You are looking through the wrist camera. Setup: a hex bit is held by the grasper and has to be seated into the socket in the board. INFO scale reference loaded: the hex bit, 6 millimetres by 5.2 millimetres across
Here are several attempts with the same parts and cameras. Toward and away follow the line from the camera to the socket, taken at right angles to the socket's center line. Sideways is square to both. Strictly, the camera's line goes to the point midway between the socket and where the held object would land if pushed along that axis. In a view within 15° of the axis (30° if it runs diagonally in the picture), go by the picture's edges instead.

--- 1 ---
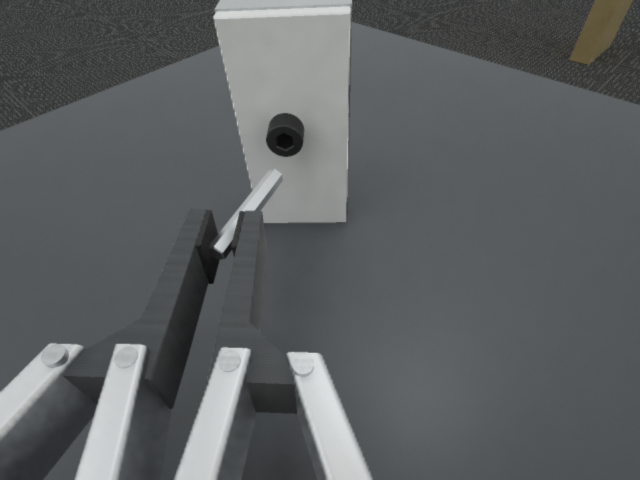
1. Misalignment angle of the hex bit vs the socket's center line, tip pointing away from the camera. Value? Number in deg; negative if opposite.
-6
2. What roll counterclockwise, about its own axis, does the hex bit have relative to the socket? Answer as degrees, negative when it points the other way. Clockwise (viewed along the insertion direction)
-1
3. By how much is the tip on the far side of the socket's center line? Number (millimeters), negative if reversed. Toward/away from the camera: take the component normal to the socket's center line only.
7.5
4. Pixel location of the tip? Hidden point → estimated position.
x=276, y=175
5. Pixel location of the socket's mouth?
x=284, y=142

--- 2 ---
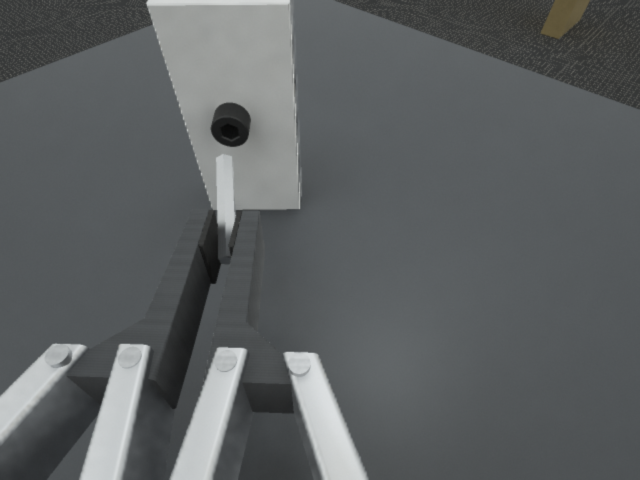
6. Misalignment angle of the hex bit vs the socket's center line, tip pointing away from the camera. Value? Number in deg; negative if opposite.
-8
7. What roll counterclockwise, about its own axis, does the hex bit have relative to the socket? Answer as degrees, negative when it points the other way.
-1
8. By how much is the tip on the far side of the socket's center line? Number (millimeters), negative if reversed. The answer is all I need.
3.3
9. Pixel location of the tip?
x=224, y=159
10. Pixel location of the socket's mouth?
x=229, y=132

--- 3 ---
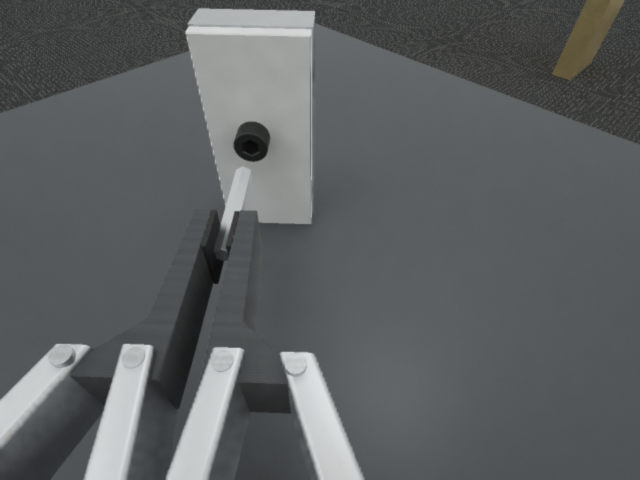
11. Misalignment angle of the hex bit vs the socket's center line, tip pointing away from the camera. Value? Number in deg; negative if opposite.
0
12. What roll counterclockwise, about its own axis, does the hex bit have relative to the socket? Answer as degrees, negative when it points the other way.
0
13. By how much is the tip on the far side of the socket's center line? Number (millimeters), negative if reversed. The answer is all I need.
0.0
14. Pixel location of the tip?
x=244, y=172
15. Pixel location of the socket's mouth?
x=250, y=148

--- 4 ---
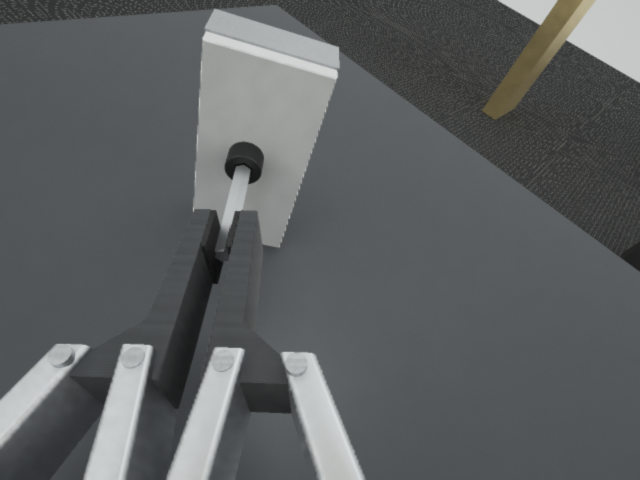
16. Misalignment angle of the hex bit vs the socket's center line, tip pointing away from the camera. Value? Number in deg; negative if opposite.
0
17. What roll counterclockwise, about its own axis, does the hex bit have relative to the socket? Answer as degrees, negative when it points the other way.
0
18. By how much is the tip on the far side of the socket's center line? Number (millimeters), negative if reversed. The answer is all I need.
-0.3
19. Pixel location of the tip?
x=243, y=170
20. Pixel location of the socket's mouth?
x=242, y=171

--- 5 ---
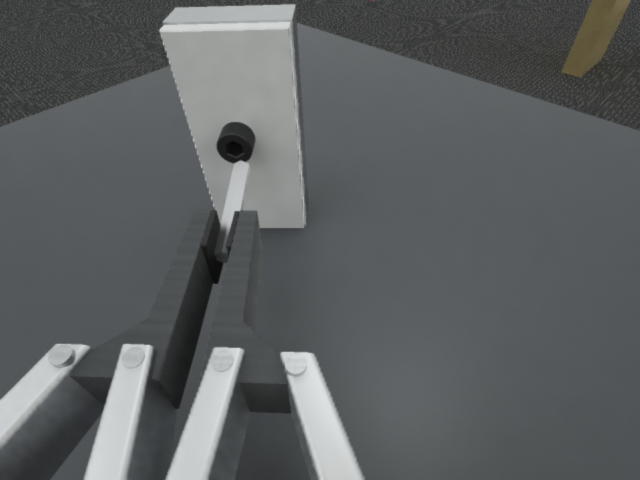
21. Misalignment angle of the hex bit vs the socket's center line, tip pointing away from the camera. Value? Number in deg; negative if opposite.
-7
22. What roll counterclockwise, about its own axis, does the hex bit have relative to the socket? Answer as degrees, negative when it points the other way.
-3
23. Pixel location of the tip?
x=242, y=166
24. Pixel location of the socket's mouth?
x=234, y=149

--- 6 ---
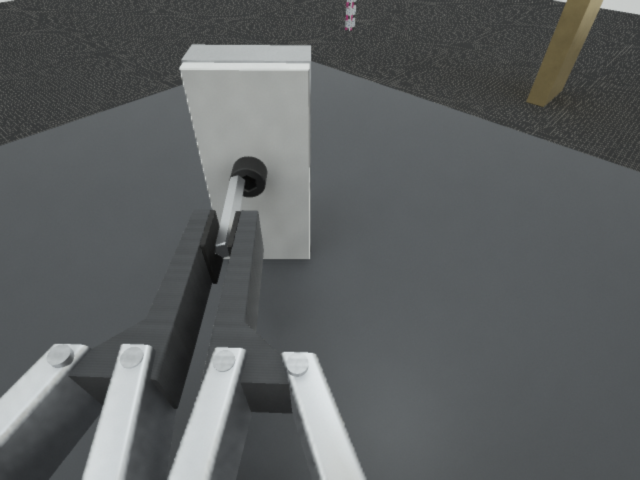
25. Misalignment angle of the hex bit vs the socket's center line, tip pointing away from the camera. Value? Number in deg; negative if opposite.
5
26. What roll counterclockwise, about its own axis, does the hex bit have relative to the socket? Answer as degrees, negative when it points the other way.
-14
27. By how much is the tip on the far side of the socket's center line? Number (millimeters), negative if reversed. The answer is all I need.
-0.1
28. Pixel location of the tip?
x=237, y=181
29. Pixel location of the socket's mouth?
x=247, y=183

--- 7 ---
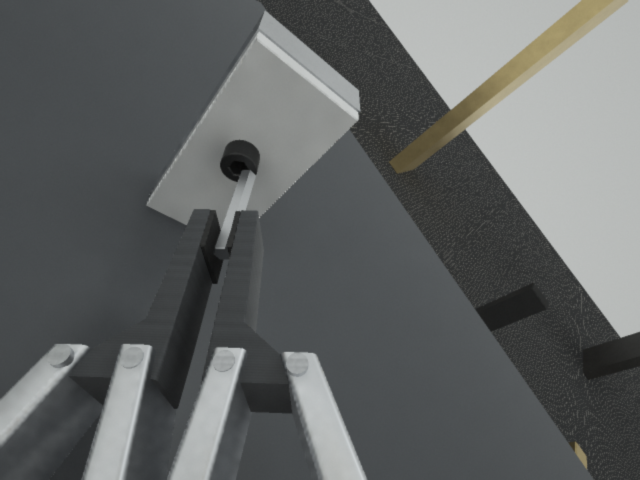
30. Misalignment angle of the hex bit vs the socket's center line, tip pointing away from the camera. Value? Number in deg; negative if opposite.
2
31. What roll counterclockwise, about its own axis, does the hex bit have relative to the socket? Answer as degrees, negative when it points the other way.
15
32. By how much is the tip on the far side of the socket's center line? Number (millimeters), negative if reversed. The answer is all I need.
1.4
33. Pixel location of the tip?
x=248, y=175
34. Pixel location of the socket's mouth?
x=238, y=168

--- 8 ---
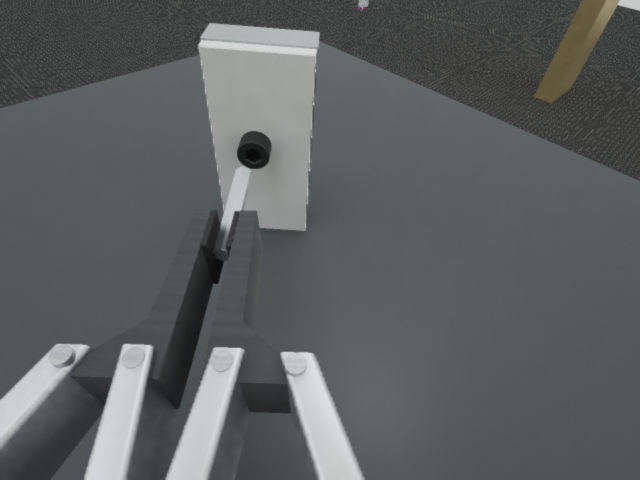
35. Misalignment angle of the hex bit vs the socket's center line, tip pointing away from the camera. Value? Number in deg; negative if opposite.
-2
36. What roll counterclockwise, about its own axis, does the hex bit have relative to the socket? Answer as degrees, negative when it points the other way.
3
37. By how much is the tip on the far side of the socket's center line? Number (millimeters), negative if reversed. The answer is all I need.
-6.2
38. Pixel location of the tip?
x=244, y=172
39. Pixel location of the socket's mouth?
x=253, y=156
